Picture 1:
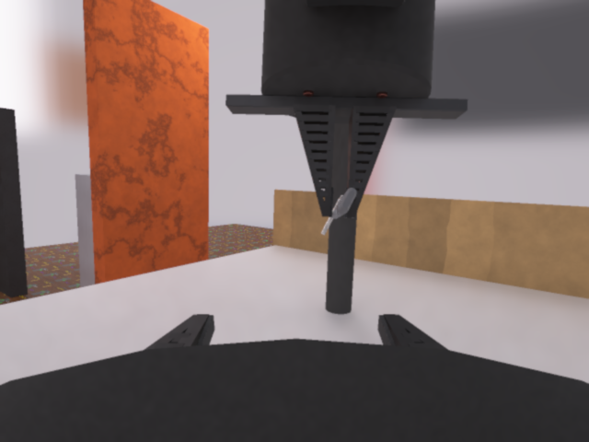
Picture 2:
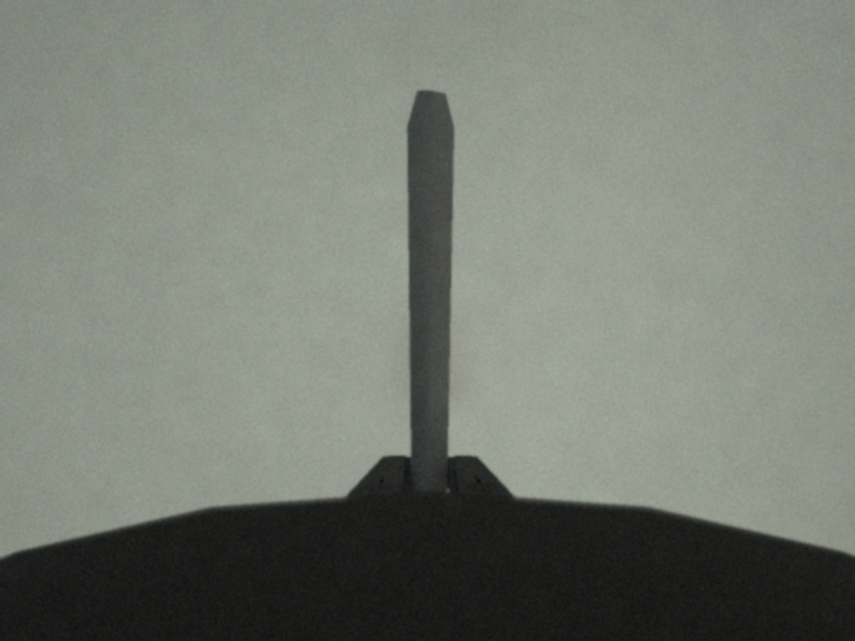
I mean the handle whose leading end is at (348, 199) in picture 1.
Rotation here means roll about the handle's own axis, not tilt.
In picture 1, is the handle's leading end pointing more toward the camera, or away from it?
Toward

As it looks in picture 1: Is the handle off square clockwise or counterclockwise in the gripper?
Clockwise
